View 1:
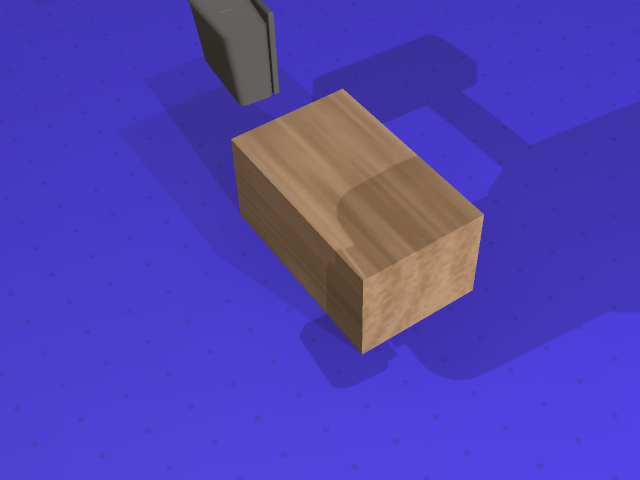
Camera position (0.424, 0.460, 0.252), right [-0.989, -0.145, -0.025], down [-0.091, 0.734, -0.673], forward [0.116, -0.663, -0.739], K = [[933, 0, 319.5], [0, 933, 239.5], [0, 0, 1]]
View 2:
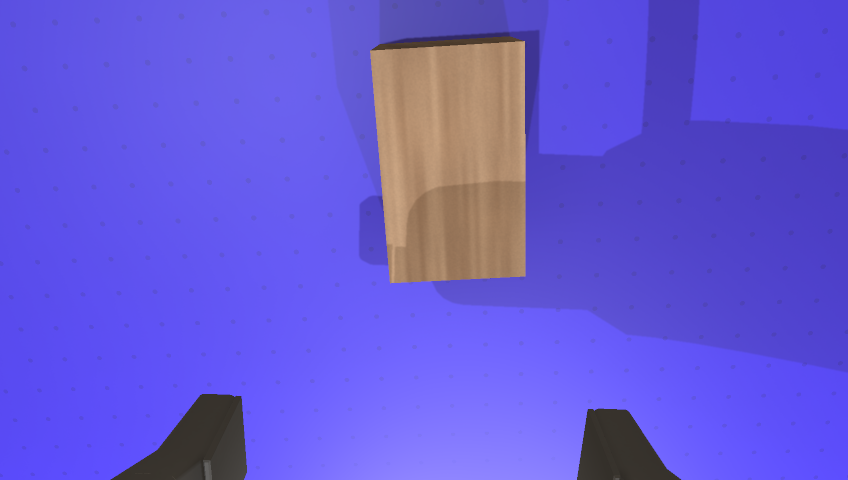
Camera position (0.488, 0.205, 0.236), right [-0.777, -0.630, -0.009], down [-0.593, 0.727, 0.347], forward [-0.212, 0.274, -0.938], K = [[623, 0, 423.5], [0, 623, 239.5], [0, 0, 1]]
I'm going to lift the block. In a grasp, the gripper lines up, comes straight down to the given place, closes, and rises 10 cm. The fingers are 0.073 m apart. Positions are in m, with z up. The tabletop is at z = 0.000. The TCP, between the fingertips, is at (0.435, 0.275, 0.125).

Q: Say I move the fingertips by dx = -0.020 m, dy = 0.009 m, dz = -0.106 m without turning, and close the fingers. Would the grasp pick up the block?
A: No

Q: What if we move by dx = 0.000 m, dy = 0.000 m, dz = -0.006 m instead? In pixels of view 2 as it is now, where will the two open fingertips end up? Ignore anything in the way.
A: (252, 416) and (575, 428)
